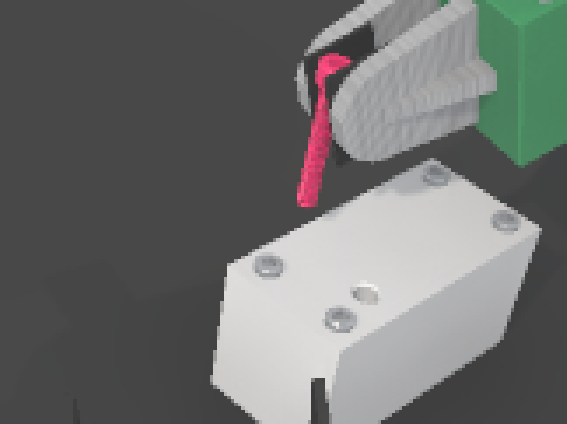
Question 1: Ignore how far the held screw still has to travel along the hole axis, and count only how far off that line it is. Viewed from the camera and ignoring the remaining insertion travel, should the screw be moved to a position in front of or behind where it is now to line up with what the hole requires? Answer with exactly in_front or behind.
in_front
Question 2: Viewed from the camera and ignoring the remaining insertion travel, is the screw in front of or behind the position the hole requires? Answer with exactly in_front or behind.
behind
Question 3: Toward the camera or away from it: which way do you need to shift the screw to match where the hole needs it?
Toward
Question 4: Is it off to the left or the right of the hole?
left
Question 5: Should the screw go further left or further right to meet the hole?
right
